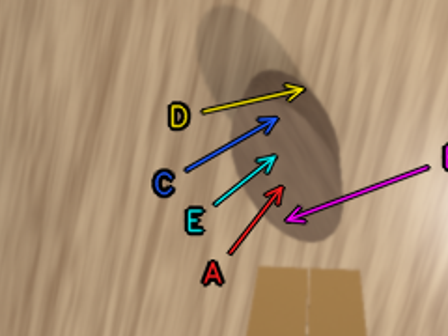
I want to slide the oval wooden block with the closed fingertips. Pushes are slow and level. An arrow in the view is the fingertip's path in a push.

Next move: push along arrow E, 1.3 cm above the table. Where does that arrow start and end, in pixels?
From (215, 204) to (274, 157)

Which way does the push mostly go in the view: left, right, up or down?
right

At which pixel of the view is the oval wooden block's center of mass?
(290, 150)

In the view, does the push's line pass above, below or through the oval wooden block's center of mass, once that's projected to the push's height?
Through it

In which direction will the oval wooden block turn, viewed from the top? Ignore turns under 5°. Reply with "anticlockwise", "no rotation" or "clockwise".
no rotation
